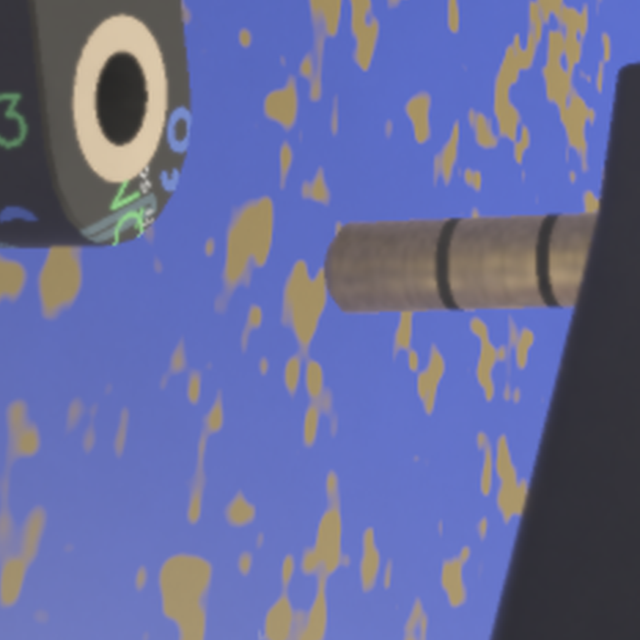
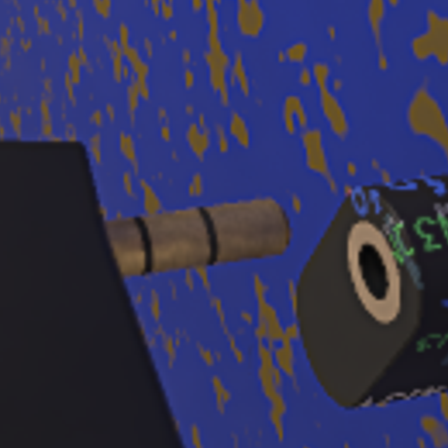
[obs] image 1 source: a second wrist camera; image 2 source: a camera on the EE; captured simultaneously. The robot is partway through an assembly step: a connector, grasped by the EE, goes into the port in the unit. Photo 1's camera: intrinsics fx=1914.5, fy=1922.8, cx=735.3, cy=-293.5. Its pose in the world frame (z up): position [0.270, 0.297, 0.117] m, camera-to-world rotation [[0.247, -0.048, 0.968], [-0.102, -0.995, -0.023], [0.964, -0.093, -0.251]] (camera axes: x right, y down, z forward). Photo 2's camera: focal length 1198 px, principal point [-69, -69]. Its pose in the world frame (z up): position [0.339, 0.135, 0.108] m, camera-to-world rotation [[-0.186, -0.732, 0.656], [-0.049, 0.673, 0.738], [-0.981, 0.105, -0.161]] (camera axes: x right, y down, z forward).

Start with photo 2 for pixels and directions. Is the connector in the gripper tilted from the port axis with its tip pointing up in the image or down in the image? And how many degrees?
1° down
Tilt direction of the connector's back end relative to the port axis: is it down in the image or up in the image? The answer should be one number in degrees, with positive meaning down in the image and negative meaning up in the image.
-1
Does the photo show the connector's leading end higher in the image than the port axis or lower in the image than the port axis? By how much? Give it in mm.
6.8 mm higher
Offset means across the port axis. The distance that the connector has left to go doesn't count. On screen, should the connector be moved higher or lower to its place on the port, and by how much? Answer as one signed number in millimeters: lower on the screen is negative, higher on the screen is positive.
-6.8 mm
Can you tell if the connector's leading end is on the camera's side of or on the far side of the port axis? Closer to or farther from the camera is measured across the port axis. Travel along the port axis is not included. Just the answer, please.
camera's side
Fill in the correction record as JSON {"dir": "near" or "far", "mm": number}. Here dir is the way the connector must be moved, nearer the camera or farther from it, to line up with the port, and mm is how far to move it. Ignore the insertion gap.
{"dir": "far", "mm": 11.7}
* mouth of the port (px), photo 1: [121, 98]
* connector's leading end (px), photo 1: [337, 267]
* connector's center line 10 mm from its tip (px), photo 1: [465, 263]
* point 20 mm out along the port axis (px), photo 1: [367, 86]
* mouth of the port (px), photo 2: [373, 271]
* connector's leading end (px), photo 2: [282, 225]
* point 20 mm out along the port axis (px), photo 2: [221, 296]
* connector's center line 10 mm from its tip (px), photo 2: [198, 237]
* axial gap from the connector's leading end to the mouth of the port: 15.4 mm
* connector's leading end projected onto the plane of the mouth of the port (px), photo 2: [405, 206]
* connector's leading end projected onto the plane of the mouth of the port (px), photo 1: [151, 271]
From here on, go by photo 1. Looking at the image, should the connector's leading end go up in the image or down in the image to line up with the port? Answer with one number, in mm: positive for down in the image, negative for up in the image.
-12.6
